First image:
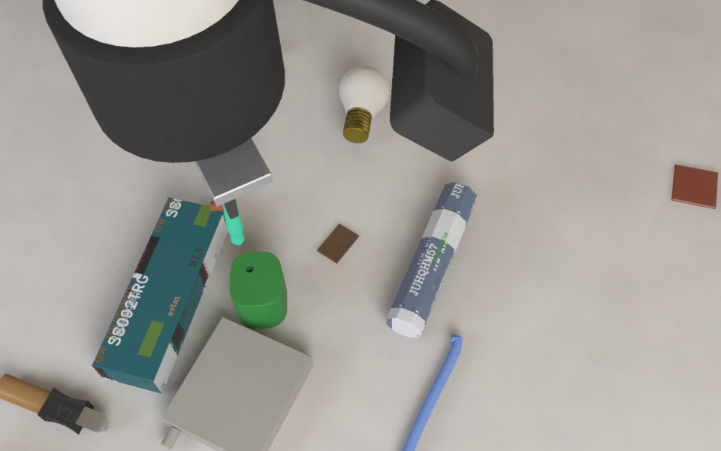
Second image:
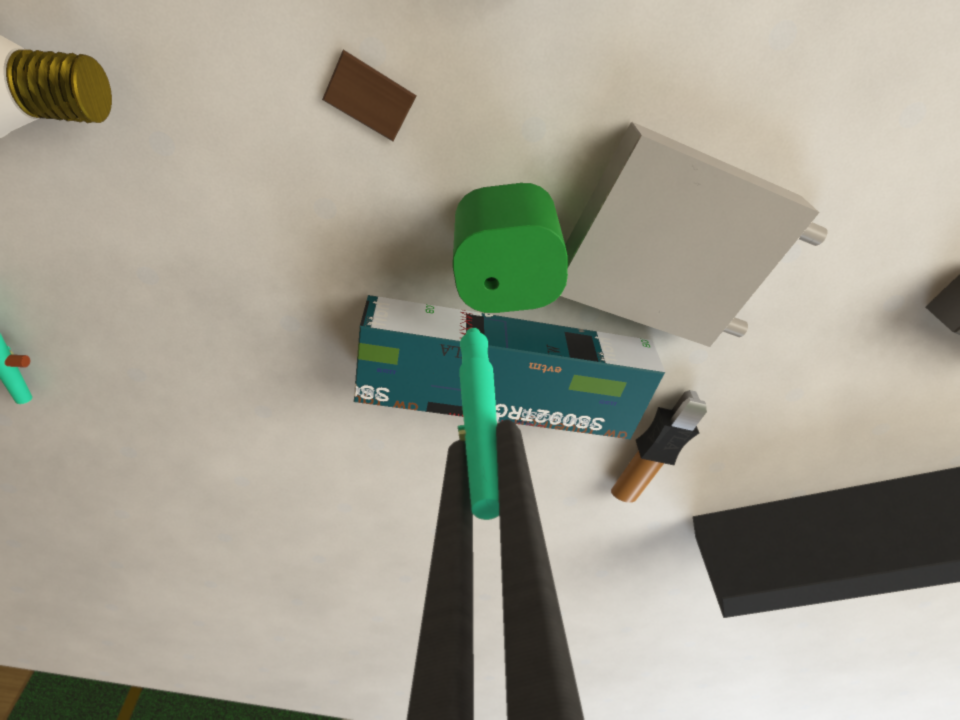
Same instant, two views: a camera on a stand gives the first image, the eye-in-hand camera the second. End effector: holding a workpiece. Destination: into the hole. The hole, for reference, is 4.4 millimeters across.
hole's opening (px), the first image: (249, 268)
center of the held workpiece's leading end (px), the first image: (238, 242)
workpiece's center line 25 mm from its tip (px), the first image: (233, 221)
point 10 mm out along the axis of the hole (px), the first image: (246, 260)
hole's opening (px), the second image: (491, 283)
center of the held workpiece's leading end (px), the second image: (473, 333)
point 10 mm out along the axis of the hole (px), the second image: (492, 301)
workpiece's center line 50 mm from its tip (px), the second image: (483, 462)
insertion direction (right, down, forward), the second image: [-0.01, -0.63, 0.78]
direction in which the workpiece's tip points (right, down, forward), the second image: [-0.05, -0.58, 0.81]
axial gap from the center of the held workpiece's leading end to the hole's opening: 20.2 mm
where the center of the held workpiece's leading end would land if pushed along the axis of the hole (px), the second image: (473, 294)
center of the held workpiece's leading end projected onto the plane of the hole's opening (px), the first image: (244, 259)
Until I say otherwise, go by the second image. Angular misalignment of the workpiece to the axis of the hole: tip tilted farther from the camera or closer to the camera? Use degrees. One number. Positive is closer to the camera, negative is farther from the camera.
-3
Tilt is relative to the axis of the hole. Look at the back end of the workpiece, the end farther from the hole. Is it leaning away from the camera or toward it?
Toward it
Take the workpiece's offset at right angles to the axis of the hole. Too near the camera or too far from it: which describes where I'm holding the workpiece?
Too far from it.
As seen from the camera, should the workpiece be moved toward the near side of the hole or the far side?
near
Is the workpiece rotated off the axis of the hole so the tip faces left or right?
left
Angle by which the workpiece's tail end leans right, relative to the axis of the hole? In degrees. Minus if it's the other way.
3
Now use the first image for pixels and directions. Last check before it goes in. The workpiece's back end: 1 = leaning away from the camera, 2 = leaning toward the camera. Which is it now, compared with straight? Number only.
2
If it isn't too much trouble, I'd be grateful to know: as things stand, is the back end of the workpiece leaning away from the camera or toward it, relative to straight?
Toward
